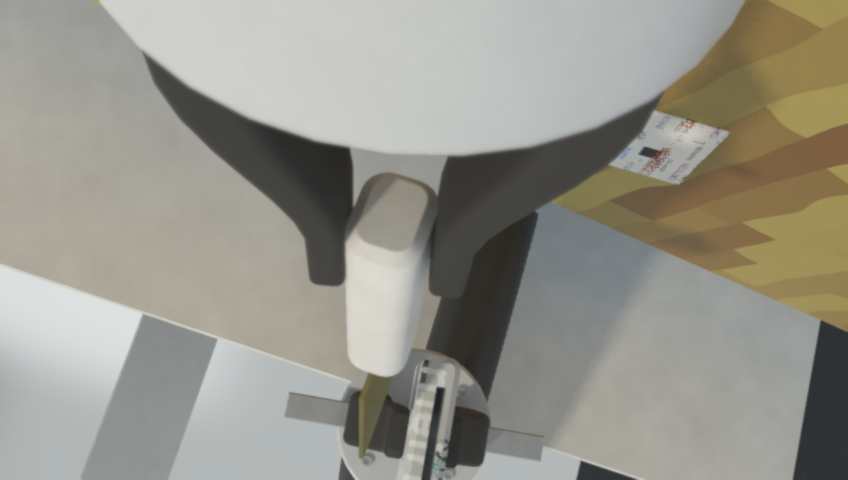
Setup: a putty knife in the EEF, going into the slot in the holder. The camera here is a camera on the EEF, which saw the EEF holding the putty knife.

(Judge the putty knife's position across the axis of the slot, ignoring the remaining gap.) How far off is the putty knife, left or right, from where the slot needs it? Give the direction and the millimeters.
16.4 mm left
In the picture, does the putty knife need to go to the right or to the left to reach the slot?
It needs to go to the right.
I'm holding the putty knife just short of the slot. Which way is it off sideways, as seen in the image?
Left.
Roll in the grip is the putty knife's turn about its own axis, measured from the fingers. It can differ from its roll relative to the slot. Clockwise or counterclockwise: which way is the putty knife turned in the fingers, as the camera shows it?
clockwise
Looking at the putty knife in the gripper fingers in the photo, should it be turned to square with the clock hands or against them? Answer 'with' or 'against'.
against
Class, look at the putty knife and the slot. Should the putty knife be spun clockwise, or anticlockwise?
anticlockwise
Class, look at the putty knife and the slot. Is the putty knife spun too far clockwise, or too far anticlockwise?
clockwise
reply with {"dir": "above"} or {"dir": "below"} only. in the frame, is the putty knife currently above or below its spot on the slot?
{"dir": "above"}
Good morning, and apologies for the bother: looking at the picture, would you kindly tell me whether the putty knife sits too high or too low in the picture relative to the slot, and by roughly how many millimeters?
Too high, by 5.4 mm
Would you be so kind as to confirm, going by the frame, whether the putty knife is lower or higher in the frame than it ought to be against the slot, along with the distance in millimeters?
Higher, 5.4 mm
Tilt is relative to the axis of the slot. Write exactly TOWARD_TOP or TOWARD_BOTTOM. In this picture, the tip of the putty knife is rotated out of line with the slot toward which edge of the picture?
TOWARD_BOTTOM
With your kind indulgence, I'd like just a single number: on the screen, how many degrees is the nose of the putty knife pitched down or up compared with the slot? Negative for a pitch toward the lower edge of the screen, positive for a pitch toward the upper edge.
-16°
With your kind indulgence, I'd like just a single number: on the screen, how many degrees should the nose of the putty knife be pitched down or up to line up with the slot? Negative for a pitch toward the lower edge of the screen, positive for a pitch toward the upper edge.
+16°
